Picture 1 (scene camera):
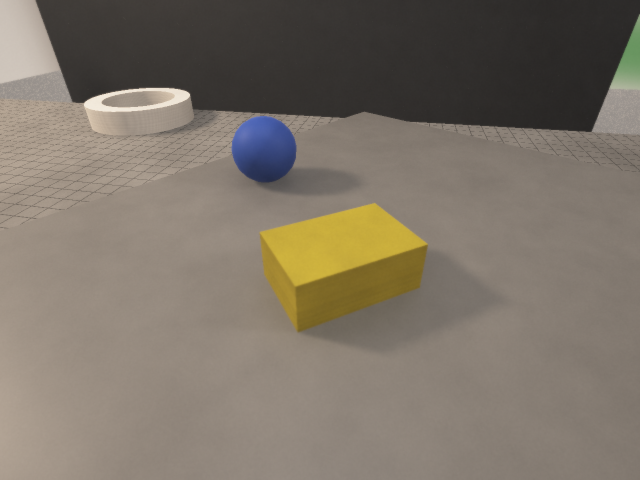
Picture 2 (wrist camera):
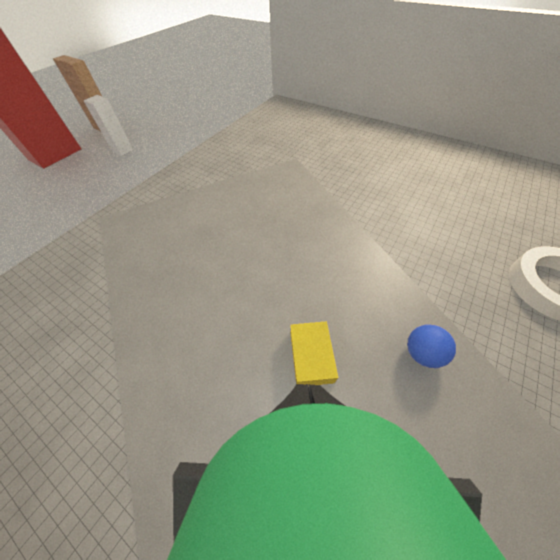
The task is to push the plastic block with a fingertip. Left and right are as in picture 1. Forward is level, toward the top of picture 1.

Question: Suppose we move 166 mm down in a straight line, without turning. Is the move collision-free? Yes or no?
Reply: No
